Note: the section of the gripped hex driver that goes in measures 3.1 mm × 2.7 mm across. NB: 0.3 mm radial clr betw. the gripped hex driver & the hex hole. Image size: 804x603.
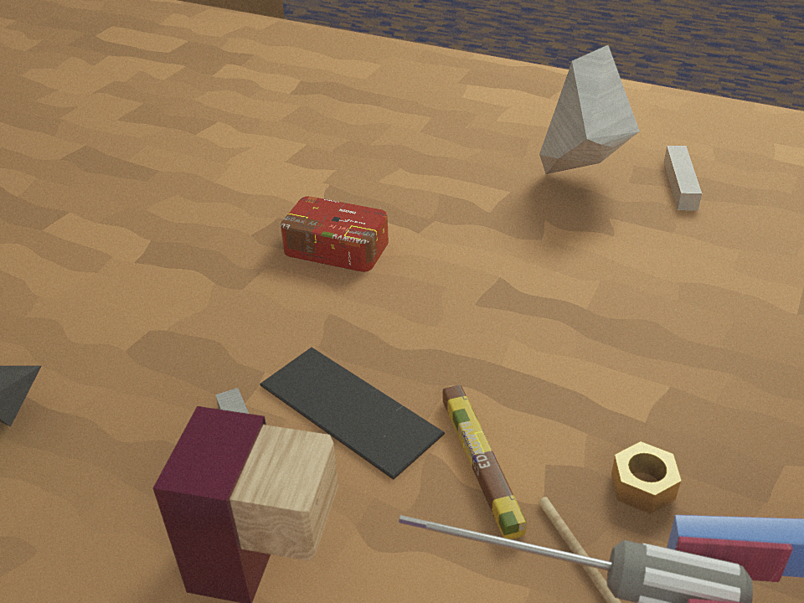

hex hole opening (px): (316, 503)
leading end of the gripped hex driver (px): (399, 519)
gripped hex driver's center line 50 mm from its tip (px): (538, 550)
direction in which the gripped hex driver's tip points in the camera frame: [-0.97, -0.18, 0.16]
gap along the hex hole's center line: 30.9 mm
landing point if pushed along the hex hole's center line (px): (316, 505)
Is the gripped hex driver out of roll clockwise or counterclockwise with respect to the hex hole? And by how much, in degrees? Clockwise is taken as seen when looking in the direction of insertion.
Unclear from this view: probably between 31° clockwise and 21° counterclockwise. I'd look again from closer, or from another side.
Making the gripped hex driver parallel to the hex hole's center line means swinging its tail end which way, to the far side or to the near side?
near side
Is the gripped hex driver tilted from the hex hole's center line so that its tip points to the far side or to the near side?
near side
